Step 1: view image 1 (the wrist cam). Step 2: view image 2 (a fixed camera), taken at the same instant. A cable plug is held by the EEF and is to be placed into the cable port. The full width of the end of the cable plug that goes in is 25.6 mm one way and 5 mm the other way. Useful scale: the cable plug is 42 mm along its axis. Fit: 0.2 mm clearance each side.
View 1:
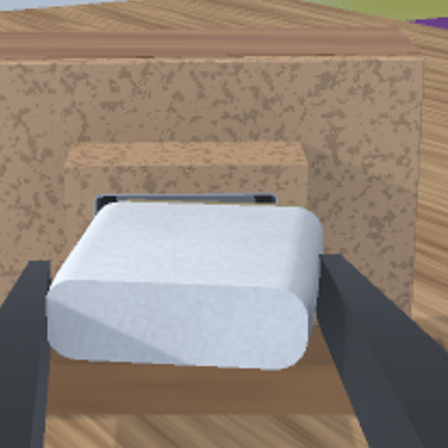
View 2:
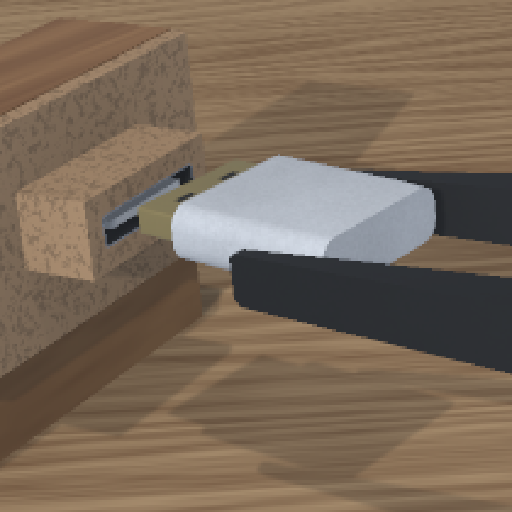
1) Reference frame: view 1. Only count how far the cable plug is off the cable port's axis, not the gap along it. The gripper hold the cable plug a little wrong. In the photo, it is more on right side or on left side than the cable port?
Right side
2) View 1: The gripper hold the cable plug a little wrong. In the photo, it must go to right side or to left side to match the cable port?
Left side
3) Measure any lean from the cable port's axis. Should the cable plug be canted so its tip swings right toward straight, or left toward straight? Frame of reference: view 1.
Left
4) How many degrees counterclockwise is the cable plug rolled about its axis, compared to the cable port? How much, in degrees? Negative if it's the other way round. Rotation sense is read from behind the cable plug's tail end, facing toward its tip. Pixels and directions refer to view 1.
0
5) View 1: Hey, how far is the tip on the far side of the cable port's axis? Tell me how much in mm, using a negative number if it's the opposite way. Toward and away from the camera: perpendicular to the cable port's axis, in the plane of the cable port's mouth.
-0.6
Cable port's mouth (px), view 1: (185, 213)
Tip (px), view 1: (215, 218)
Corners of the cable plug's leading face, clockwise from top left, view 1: (125, 198), (307, 204), (306, 238), (126, 232)
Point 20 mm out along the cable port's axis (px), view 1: (186, 255)
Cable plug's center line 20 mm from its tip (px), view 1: (198, 262)
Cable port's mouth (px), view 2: (149, 204)
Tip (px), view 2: (188, 195)
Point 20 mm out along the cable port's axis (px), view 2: (245, 218)
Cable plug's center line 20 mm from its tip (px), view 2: (276, 215)
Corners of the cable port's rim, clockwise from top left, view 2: (103, 217), (190, 164), (193, 192), (106, 246)
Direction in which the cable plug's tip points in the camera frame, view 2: [-0.79, -0.11, 0.61]
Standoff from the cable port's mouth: 5.5 mm
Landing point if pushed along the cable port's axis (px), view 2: (163, 191)
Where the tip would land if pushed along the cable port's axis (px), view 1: (214, 207)
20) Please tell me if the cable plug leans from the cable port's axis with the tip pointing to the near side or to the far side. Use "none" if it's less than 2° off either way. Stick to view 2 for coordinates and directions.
Far side
